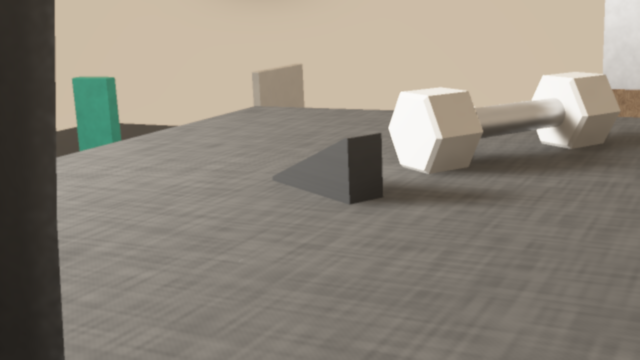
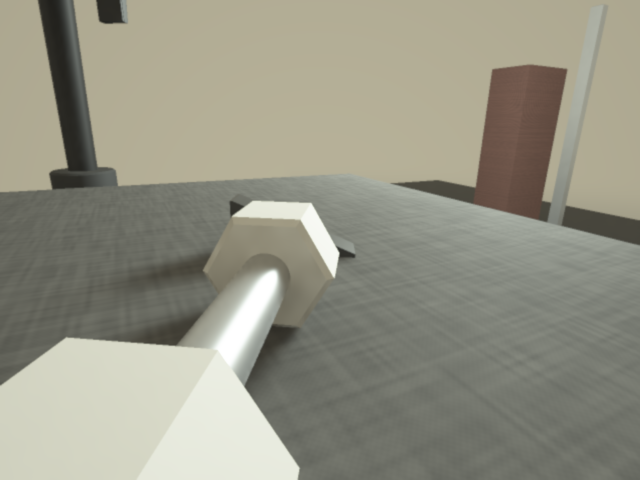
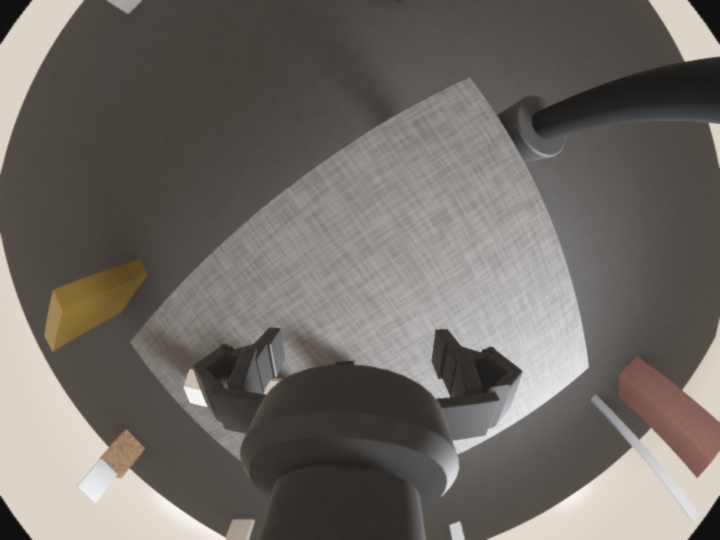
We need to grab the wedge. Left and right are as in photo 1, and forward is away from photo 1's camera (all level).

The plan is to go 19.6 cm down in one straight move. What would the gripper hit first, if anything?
The table
